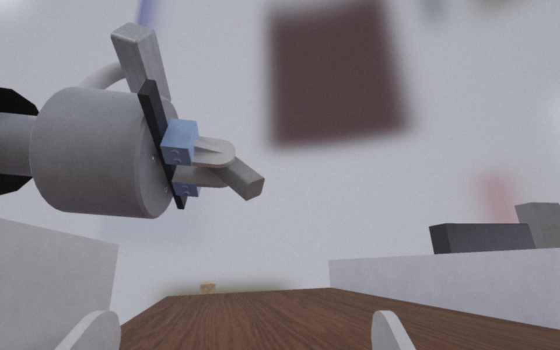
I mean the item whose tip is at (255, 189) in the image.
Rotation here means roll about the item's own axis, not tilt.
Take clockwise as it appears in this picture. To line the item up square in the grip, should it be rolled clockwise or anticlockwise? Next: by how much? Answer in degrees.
Anticlockwise, 19°
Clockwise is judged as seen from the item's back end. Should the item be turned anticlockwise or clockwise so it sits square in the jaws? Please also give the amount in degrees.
Clockwise, 19°
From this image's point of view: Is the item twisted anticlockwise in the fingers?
No
